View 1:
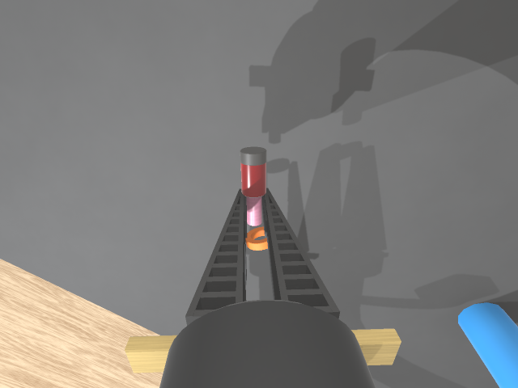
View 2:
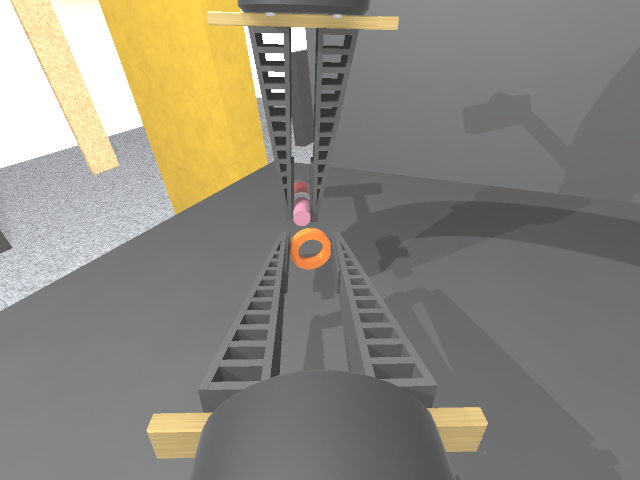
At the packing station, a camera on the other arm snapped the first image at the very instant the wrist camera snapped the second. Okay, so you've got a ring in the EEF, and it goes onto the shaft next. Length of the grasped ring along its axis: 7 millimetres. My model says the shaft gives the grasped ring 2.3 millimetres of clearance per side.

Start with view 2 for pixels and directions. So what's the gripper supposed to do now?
Tilt the ring's rear end 11° left, pivoting on its leading end. Shift the ring 4 mm left and 11 mm toward the camera. Then slide it straight on.
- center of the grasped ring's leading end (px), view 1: (260, 234)
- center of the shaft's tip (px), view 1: (254, 222)
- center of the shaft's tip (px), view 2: (301, 218)
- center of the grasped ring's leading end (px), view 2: (309, 246)
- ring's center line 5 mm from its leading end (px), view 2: (310, 250)
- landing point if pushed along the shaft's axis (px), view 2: (308, 232)
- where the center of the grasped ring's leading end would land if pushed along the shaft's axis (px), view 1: (259, 215)
